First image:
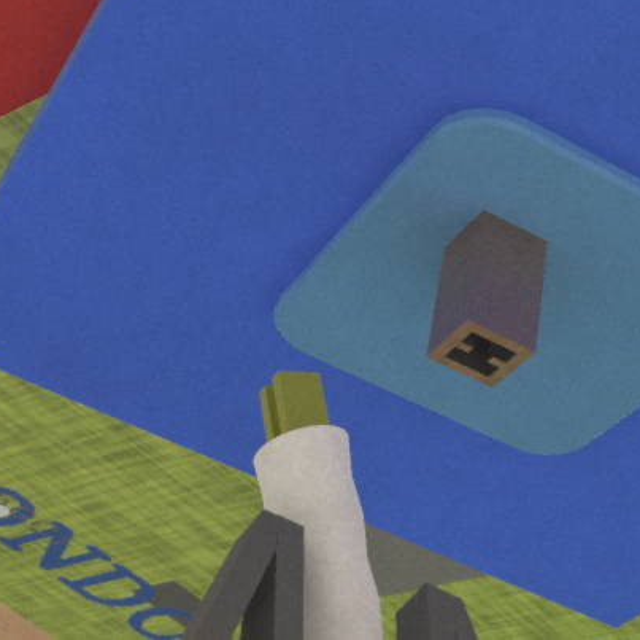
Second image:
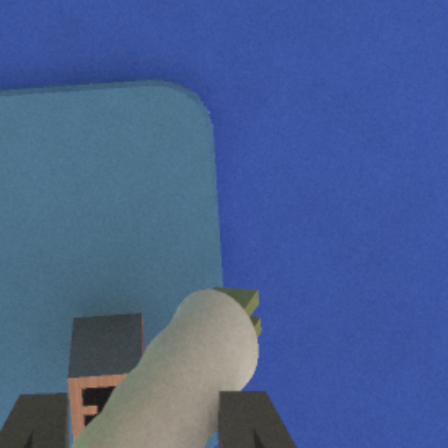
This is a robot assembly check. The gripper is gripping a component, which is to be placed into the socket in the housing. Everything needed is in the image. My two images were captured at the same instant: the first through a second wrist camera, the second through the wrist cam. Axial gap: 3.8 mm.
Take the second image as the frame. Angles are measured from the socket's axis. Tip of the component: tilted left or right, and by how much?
Right by 21.9°

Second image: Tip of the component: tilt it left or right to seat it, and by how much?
Left by 21.9°

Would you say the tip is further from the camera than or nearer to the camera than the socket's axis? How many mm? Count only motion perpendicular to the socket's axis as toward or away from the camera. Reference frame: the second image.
nearer, 14 mm

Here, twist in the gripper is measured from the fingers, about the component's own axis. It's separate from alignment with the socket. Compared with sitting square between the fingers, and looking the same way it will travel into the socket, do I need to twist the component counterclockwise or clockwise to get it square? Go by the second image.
clockwise

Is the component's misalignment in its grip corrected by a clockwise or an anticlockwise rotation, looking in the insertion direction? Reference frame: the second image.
Clockwise

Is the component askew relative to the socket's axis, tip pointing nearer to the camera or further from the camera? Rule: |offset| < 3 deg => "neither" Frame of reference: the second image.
neither

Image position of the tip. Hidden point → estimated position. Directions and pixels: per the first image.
[289, 381]

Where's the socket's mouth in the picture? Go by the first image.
[480, 354]

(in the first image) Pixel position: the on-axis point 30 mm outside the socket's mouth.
[445, 613]

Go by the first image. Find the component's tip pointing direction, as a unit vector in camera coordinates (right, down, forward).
[-0.19, -0.84, 0.51]

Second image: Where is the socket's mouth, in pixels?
[107, 408]

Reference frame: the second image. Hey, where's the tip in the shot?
[238, 308]

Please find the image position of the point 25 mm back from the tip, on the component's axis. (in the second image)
[157, 424]

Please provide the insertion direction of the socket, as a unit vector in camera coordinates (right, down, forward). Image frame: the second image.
[-0.04, -0.27, 0.96]

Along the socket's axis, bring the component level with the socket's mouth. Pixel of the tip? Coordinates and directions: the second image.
[236, 293]

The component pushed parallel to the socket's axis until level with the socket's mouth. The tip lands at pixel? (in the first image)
[296, 353]

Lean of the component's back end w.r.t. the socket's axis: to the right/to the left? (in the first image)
right

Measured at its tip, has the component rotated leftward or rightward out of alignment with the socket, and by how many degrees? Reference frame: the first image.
Leftward, 20.4°
